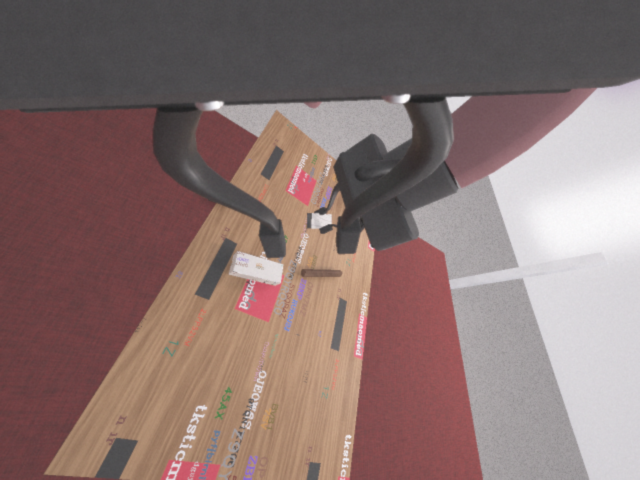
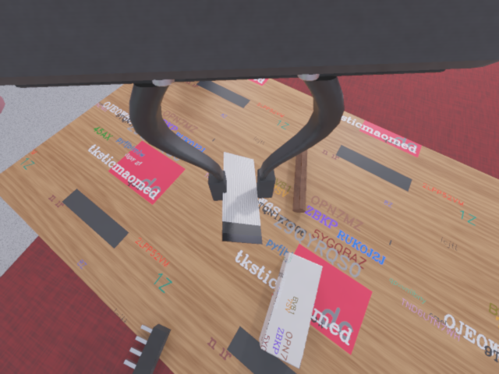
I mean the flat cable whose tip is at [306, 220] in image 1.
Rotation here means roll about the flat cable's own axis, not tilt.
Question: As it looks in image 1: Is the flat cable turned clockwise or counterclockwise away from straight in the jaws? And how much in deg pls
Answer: Clockwise, 23.5°
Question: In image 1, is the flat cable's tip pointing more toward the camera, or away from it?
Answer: Toward
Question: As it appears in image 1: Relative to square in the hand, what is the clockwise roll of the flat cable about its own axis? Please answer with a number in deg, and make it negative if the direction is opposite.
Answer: 23.5
